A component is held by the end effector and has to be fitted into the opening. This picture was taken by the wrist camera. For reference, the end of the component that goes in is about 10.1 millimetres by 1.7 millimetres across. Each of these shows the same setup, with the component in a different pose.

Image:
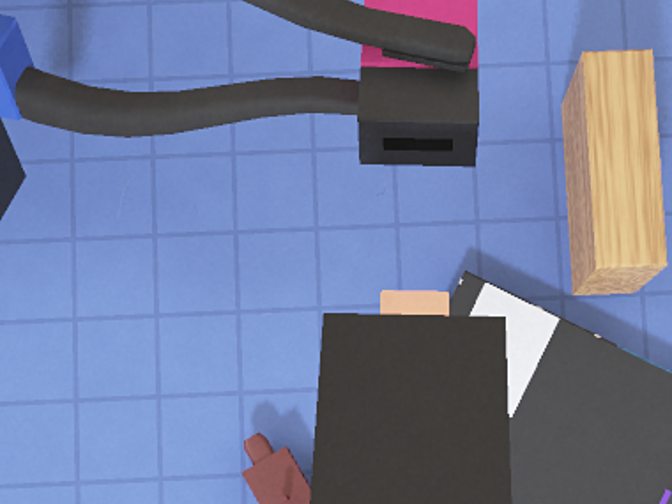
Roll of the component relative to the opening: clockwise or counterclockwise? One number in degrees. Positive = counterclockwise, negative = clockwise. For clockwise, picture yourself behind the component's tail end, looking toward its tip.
0.0
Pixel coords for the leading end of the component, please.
(415, 294)
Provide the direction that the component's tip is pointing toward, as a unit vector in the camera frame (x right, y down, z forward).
[0.01, -0.86, 0.52]

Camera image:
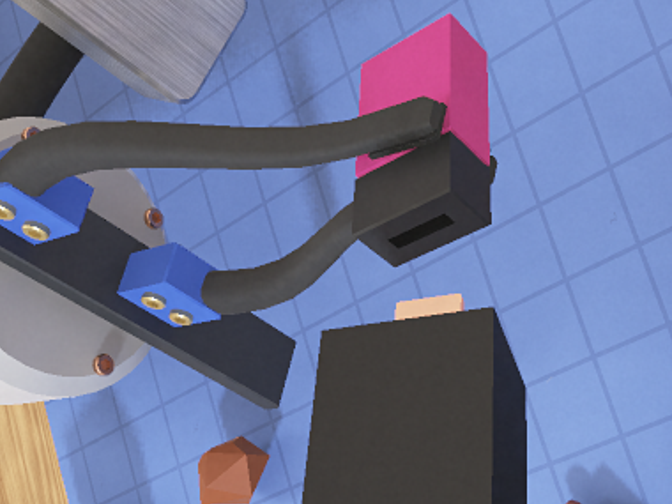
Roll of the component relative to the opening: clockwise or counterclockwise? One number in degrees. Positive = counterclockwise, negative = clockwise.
-20.7
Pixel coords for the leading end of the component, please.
(430, 301)
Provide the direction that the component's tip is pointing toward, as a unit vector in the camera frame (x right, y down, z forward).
[0.04, -0.83, 0.55]

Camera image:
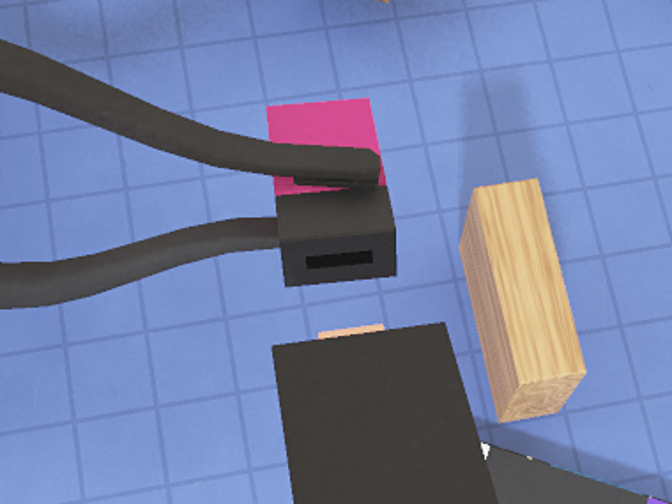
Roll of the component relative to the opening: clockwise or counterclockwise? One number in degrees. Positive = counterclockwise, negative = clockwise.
0.0
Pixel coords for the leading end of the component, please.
(350, 331)
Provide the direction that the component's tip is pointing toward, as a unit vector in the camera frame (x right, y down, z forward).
[-0.20, -0.73, 0.66]

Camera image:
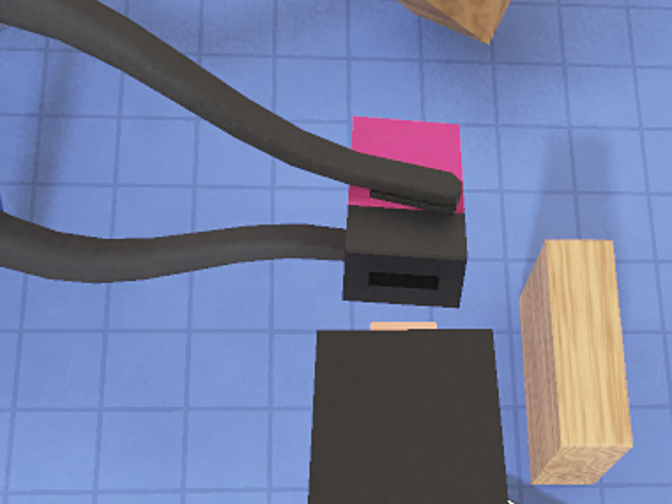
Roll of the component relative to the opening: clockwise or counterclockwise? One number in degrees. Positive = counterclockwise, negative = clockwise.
4.6
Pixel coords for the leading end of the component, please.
(403, 325)
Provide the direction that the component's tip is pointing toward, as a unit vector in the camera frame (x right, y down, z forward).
[-0.03, -0.75, 0.66]

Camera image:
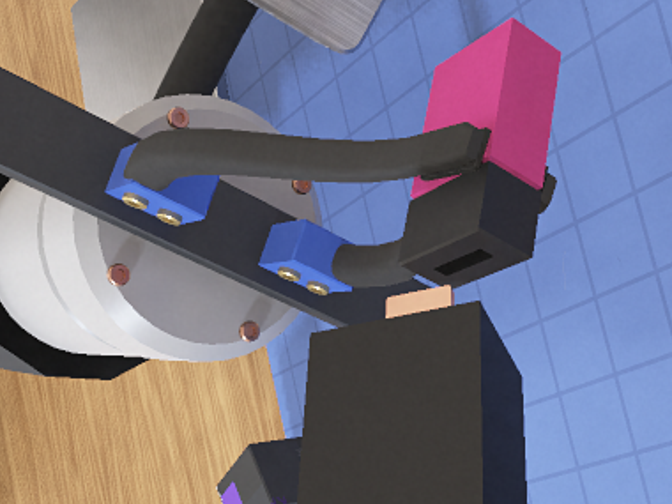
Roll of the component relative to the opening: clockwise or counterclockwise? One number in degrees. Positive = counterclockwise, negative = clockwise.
-30.2
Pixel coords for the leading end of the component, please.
(420, 294)
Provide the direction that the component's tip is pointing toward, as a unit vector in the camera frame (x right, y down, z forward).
[0.01, -0.86, 0.52]

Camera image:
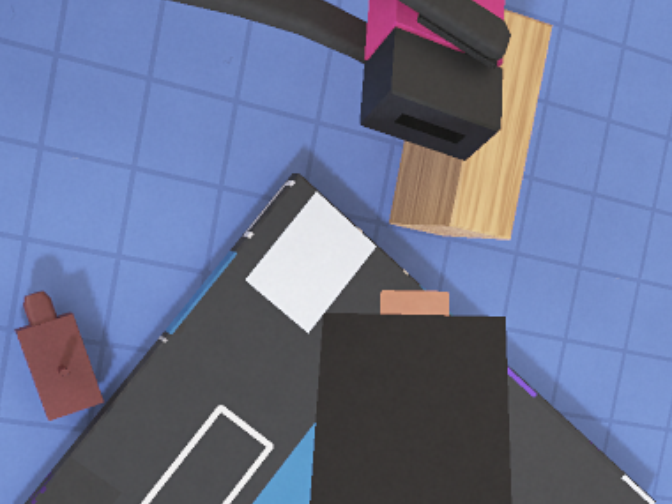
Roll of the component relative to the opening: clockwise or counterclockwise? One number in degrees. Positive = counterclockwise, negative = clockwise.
27.9
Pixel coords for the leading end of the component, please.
(415, 294)
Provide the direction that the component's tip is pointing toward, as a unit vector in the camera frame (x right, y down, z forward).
[0.01, -0.86, 0.52]

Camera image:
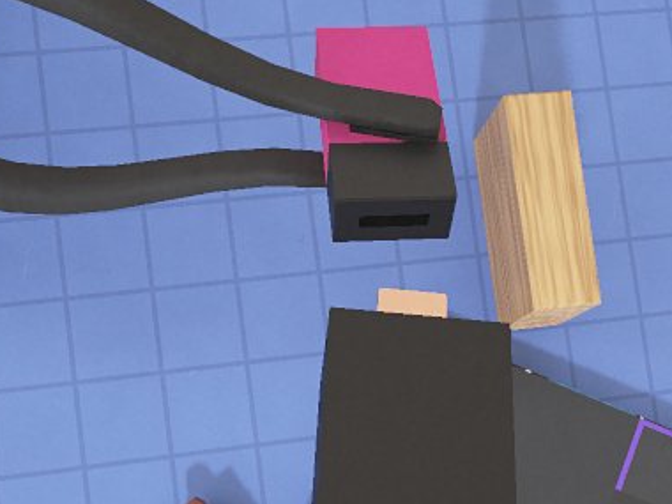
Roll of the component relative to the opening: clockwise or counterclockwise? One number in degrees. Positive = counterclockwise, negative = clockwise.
-2.1
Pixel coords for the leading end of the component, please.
(412, 294)
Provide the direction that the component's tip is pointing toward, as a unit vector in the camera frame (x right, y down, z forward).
[0.01, -0.86, 0.52]

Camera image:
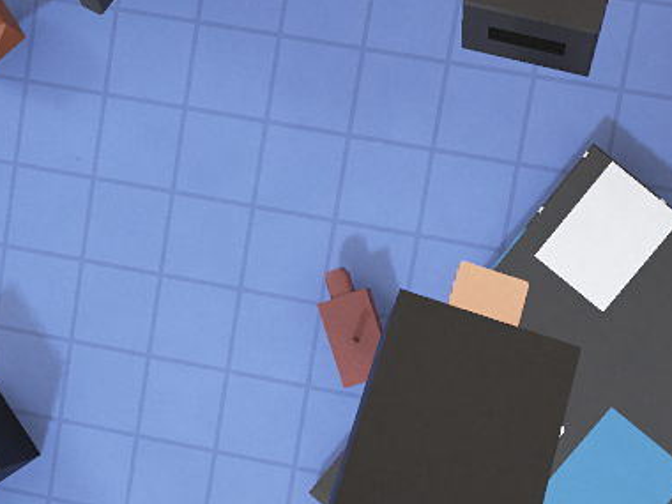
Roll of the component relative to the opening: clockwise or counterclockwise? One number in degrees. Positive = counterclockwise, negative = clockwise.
-10.4
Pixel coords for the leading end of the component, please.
(494, 273)
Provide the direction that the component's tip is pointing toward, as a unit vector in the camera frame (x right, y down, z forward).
[0.27, -0.91, 0.31]
